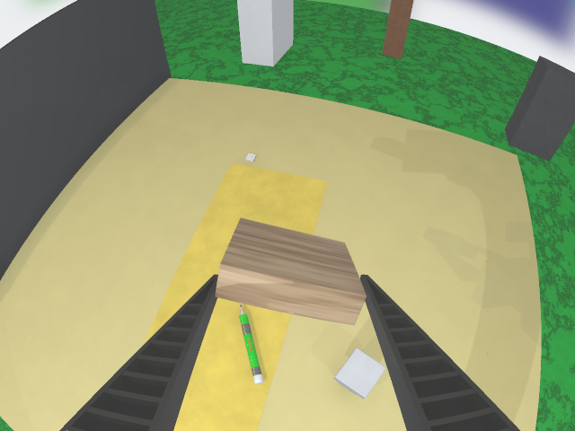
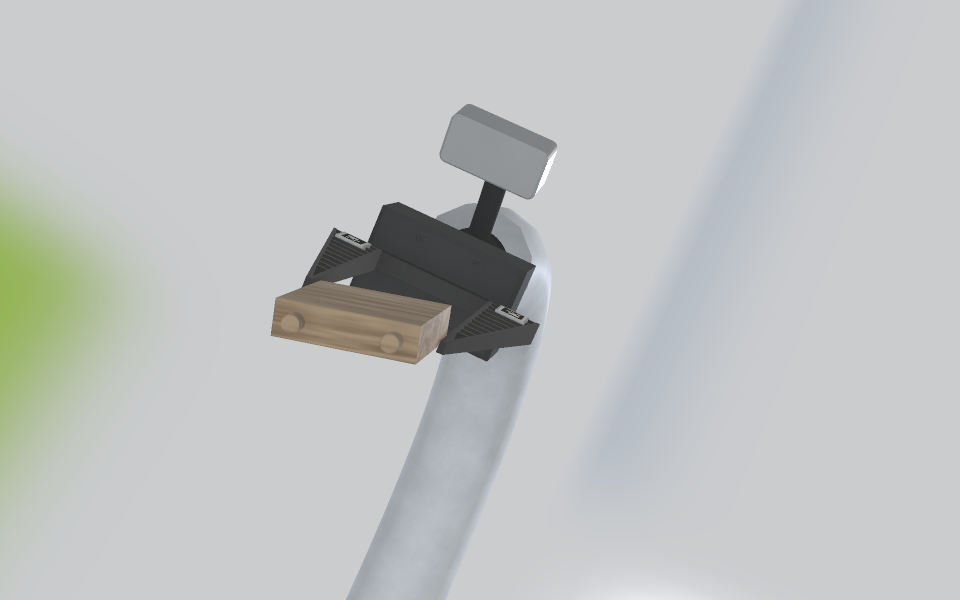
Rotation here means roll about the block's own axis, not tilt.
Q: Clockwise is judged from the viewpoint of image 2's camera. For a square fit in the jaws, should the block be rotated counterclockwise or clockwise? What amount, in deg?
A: Clockwise, 15°

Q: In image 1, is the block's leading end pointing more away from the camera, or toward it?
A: Away
